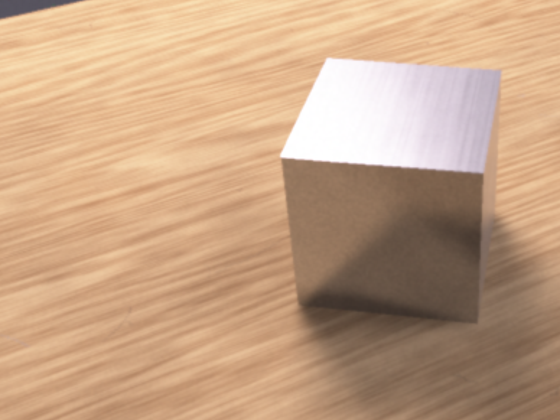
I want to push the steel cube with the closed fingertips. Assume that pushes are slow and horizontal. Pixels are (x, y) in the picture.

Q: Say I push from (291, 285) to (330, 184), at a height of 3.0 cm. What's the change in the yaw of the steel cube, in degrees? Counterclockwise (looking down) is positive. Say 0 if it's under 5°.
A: -21
